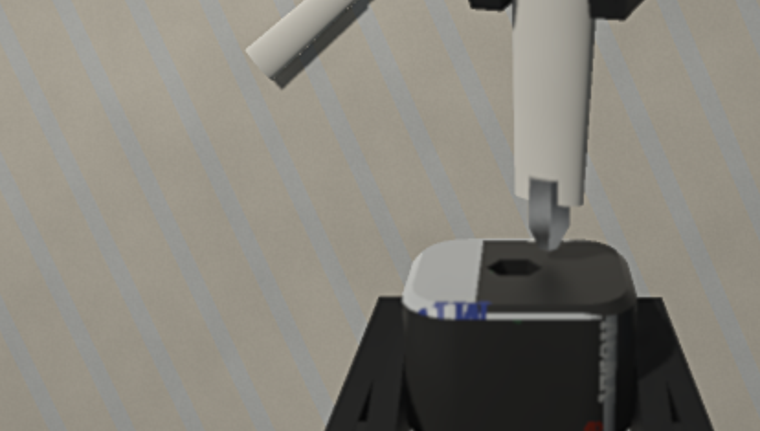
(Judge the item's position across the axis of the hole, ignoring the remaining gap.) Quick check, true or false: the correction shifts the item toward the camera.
True
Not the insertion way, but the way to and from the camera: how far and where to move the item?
3 mm closer to the camera
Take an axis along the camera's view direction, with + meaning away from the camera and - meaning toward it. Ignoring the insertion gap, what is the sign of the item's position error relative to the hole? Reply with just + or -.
+
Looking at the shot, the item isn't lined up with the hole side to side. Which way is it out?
Right
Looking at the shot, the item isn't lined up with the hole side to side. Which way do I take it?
Left
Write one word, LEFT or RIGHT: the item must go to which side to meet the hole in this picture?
LEFT
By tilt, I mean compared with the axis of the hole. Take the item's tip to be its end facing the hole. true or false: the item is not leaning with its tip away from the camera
false
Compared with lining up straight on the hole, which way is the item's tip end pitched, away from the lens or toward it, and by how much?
Away from the lens, 3°
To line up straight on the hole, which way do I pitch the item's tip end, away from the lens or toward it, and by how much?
Toward the lens, 3°
